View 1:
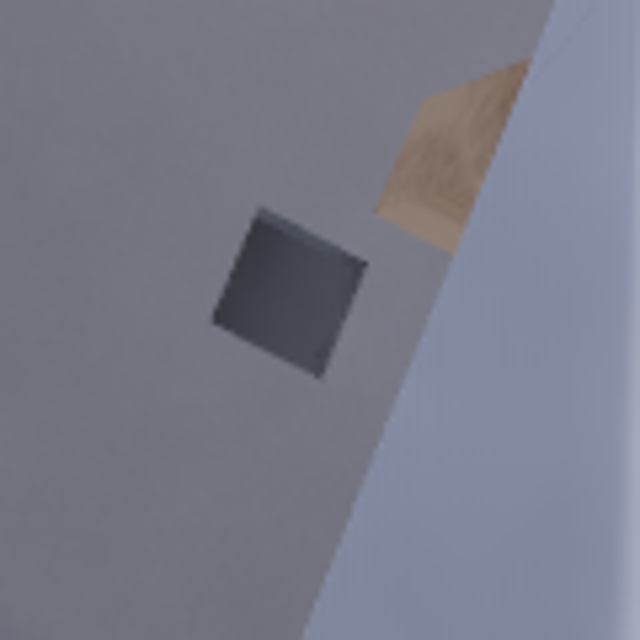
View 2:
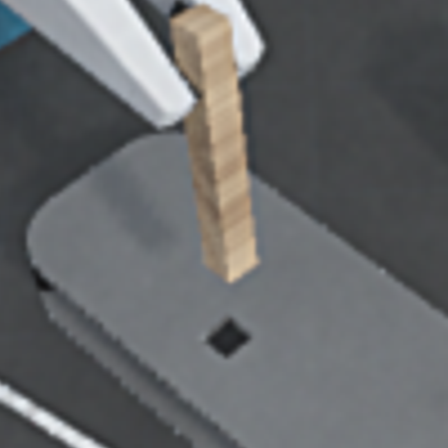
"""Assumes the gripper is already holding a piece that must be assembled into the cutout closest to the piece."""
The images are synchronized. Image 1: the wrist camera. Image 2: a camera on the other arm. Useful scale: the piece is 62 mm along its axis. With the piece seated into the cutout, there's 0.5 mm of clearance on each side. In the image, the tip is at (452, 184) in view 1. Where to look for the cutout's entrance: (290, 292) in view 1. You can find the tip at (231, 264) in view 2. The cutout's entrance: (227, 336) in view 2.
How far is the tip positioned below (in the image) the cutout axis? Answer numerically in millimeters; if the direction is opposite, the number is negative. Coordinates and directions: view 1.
-3

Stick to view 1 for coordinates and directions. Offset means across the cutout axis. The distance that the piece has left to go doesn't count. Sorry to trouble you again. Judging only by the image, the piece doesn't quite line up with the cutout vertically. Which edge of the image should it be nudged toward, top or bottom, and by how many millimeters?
Bottom, 3 mm

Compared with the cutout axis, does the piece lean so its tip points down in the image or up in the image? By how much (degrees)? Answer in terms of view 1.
up, 1°

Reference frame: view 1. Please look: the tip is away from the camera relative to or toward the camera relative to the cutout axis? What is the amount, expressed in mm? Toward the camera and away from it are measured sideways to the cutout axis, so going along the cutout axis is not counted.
0 mm

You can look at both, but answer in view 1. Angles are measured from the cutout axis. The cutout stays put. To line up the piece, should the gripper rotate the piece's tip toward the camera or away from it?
Rotate the tip 8° toward the camera.

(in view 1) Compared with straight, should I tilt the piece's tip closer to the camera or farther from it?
Closer to the camera.
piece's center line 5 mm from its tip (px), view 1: (483, 174)
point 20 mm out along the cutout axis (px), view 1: (427, 243)
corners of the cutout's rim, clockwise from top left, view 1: (259, 204), (368, 263), (321, 380), (209, 322)
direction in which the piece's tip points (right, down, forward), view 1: [-0.47, 0.21, 0.86]
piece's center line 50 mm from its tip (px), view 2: (207, 71)
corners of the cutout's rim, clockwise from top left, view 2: (199, 337), (227, 314), (254, 336), (226, 359)
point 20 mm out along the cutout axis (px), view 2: (219, 282)
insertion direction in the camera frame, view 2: [-0.03, 0.59, 0.80]
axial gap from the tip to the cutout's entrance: 26 mm
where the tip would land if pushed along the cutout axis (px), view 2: (239, 335)
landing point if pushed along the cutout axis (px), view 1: (273, 253)
